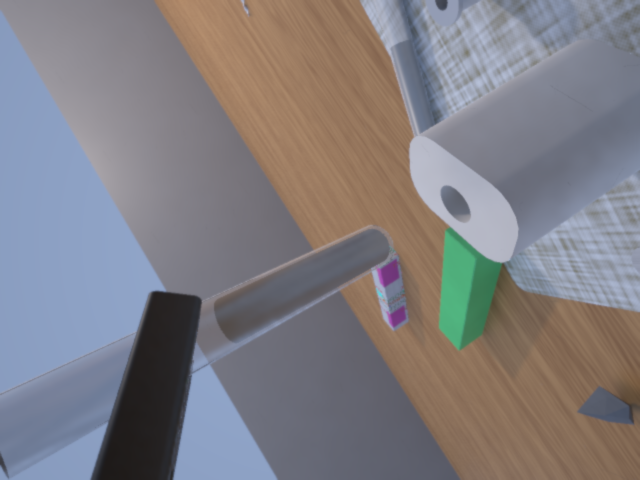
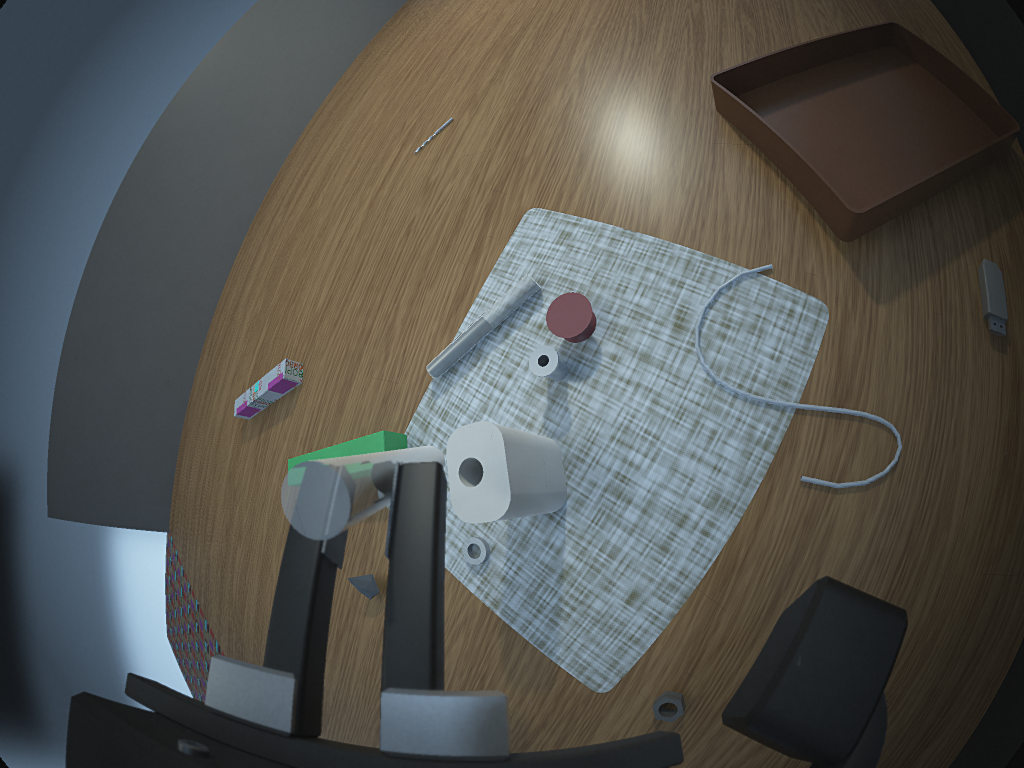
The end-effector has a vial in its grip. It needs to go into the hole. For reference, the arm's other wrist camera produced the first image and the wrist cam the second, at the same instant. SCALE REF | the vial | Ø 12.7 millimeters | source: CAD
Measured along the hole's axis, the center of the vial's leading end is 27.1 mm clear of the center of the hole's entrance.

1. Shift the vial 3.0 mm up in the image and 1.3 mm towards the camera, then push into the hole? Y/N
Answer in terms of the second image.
No. That move goes the wrong way. Swing the vial's tail end 5 degrees up in the image and 31 degrees away from the camera, pivoting on its leading end. Move the vial 3.0 mm down in the image and 1.3 mm towards the camera. Then guide it straight in.
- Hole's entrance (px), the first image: (455, 204)
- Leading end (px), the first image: (378, 243)
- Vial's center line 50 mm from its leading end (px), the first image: (244, 312)
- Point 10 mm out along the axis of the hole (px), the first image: (429, 220)
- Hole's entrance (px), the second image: (470, 472)
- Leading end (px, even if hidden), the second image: (429, 461)
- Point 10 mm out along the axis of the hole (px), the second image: (457, 471)
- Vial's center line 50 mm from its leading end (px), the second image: (395, 473)
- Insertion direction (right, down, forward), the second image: [0.50, 0.23, 0.84]
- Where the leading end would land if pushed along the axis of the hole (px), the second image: (468, 465)
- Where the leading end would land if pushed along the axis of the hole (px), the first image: (447, 199)
